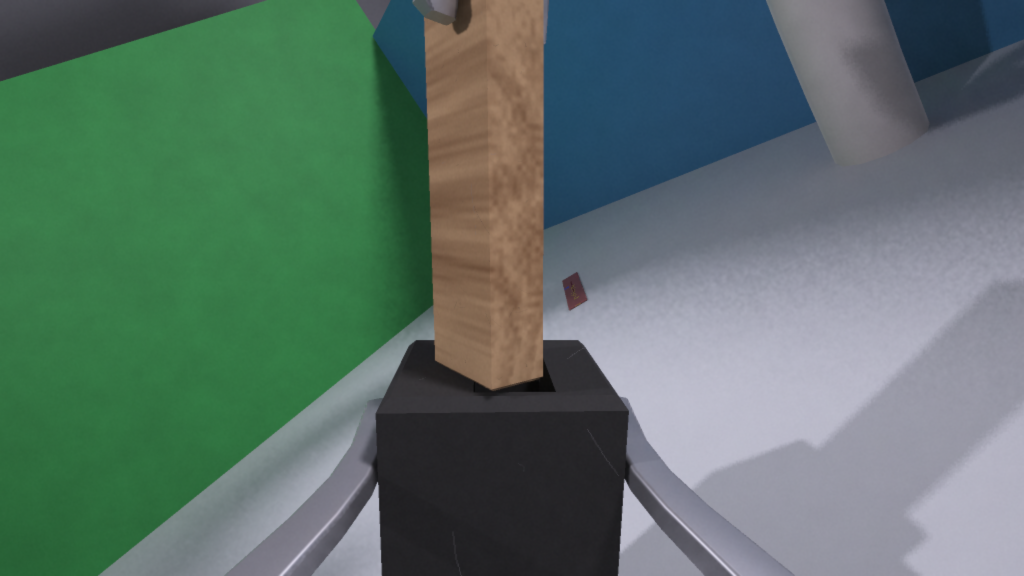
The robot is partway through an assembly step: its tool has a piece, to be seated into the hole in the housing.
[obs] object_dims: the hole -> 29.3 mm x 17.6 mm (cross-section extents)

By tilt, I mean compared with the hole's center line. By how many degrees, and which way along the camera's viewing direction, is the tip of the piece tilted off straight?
2° toward the camera
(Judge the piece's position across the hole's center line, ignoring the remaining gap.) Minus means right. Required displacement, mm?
-5.9 mm
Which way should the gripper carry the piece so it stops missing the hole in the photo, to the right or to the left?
It should carry it to the right.
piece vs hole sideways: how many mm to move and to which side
5.9 mm, right
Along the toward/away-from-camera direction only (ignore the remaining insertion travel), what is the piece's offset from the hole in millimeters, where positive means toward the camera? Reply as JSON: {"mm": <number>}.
{"mm": 3.9}
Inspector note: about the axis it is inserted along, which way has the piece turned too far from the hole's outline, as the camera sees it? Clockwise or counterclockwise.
counterclockwise
